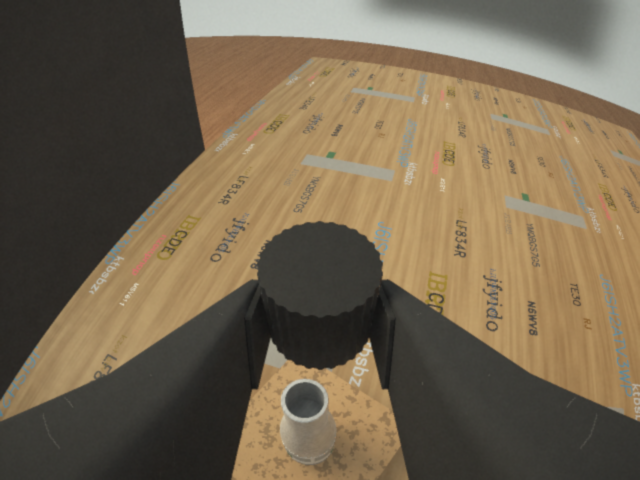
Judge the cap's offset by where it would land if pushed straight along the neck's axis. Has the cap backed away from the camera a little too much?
No

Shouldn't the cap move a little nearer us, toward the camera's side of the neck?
No

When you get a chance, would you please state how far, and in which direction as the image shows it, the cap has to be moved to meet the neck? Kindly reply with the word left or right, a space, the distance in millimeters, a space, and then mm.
left 5.3 mm

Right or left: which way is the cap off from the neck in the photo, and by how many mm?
Right, 5.3 mm

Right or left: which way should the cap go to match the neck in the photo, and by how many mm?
Left, 5.3 mm
